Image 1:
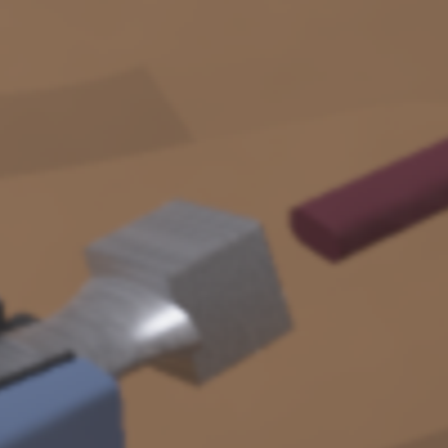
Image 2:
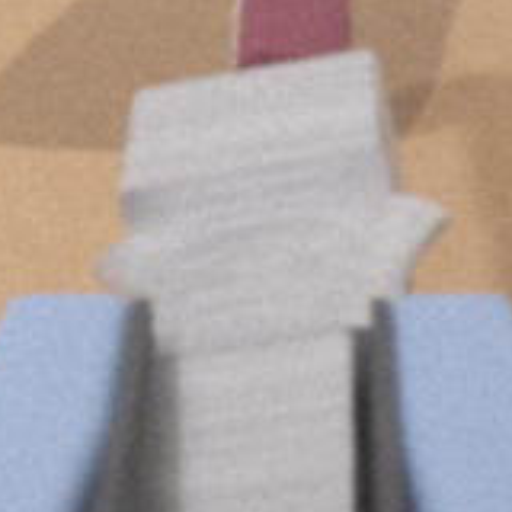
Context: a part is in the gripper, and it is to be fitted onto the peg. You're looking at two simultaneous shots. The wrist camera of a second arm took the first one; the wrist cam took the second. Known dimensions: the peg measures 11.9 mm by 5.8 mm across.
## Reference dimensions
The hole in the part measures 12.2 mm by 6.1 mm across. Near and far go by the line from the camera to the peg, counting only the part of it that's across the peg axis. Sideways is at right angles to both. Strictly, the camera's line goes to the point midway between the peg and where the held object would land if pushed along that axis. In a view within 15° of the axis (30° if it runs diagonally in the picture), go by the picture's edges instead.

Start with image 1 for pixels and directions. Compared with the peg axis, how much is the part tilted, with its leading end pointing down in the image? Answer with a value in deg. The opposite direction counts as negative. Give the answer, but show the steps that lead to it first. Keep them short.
Leading end at [234, 262]
20 mm back along its center line: [110, 332]
If it were straight, that would be at [108, 320]
The difference has a component of 11.7 px down in the image
At about 7.74 px/mm, that's 11.7 / 7.74 = 1.5 mm
Its rear end leans asin(1.5 / 20) = 4° that way, so its leading end points up in the image
Final answer: -4
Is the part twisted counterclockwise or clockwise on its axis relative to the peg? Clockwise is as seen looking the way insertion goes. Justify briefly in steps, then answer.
Across its leading end, its midline runs from [216, 207] to [251, 316]
Matched to the peg, that would run from [226, 212] to [242, 311]
So it's rolled about 16° counterclockwise
Final answer: Counterclockwise
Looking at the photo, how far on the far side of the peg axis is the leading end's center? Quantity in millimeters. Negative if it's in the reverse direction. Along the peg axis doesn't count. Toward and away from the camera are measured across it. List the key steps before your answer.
Image 1: leading end at [234, 262], peg at [313, 235]
Image 2: leading end at [273, 140], peg at [293, 80]
Let g be the gap along the axis, d the offset away from image 1's camera, and s the offset downward in image 1
s ≈ -1.2 mm
In image 1 it looks 11.3 mm out along the axis: 0.87 g + 0.5 d = 11.3
In image 2 it looks -1.7 mm across the axis (right is positive): -0.82 d + 0.58 s = -1.7
Solving: g = 12.3 mm, d = 1.2 mm
Final answer: +1.2
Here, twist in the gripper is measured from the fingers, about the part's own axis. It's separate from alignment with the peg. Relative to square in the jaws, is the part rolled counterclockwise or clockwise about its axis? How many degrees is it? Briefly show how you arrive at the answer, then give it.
Across its leading end, its midline runs from [216, 207] to [251, 316]
Square in the fingers, that would run from [223, 210] to [244, 312]
So it's rolled about 12° counterclockwise
Final answer: Counterclockwise, 12°
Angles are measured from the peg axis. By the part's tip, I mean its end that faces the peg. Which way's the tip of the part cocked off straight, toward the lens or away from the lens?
Toward
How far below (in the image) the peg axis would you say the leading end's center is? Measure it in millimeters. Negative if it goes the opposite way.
-1.2
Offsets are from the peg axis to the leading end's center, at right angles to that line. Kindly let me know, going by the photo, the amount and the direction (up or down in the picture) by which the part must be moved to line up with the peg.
Down, 1.2 mm
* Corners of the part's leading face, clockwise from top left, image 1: [174, 196], [261, 220], [297, 332], [209, 301]
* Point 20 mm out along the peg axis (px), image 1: [194, 290]
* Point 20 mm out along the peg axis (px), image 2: [290, 187]
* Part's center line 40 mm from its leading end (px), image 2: [259, 457]
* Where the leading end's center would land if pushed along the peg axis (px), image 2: [276, 78]
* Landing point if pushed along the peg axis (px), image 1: [306, 229]
